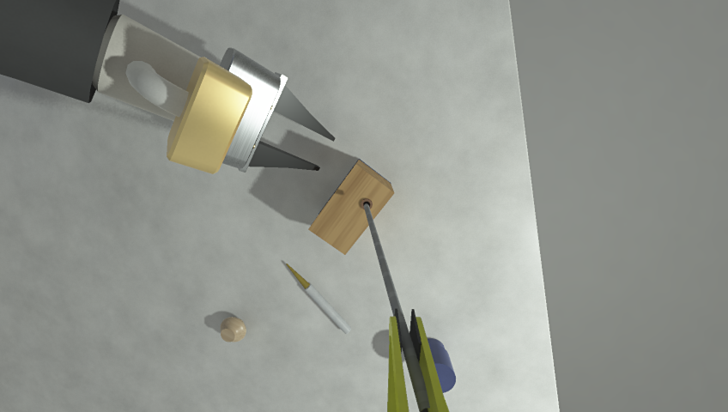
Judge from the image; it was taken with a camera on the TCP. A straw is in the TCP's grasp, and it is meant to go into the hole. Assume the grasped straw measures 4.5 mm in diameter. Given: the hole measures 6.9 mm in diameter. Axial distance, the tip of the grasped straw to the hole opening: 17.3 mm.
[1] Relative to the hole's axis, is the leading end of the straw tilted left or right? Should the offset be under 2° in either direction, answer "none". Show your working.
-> Leading end at (366, 206)
50 mm back along its center line: (374, 234)
If it were straight, that would be at (364, 224)
The difference has a component of 9.8 px right
At about 1.45 px/mm, that's 9.8 / 1.45 = 6.8 mm
Its back end leans asin(6.8 / 50) = 8° that way, so its leading end points left
=> Left
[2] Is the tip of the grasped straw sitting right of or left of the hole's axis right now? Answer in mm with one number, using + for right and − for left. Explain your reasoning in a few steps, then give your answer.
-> Leading end at (366, 206), hole at (366, 204)
Gap along the axis ≈ 17.3 mm
Pushed straight in, it lands at (366, 201)
Its miss has a component of 0.0 px right
Scale that way ≈ 1.07 px/mm
Offset = 0.0 / 1.07 = 0.0 mm
=> 0.0
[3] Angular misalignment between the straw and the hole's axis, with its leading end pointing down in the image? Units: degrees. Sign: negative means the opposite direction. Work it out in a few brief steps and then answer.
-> Leading end at (366, 206)
50 mm back along its center line: (374, 234)
If it were straight, that would be at (364, 224)
The difference has a component of 9.9 px down in the image
At about 1.37 px/mm, that's 9.9 / 1.37 = 7.2 mm
Its back end leans asin(7.2 / 50) = 8° that way, so its leading end points up in the image
=> -8
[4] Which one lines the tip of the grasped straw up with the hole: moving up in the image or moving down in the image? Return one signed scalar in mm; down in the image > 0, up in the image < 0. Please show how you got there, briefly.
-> Leading end at (366, 206), hole at (366, 204)
Gap along the axis ≈ 17.3 mm
Pushed straight in, it lands at (366, 201)
Its miss has a component of 3.1 px up in the image
Scale that way ≈ 1.04 px/mm
Offset = 3.1 / 1.04 = 3.0 mm
=> +3.0
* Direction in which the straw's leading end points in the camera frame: [-0.11, -0.39, 0.92]
